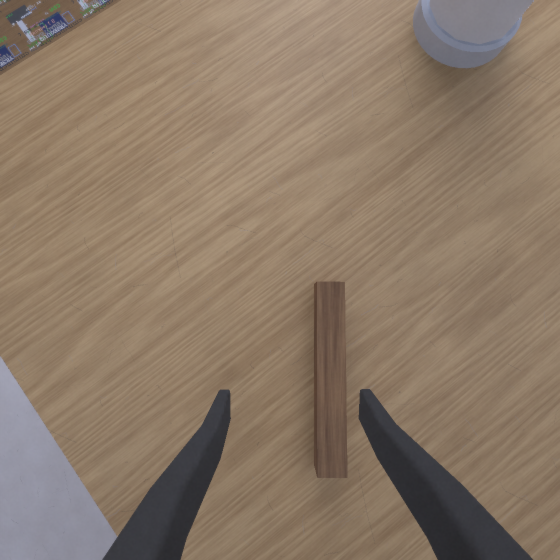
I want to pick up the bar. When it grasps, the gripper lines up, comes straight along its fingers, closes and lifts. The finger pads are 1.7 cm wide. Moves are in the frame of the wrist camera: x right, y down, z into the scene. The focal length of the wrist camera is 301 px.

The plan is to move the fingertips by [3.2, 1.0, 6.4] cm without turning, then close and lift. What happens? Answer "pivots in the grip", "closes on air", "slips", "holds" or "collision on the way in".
closes on air

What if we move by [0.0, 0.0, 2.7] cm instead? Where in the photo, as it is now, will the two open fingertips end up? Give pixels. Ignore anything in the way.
[238, 386] and [347, 385]

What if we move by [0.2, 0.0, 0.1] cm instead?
[235, 404] and [363, 404]
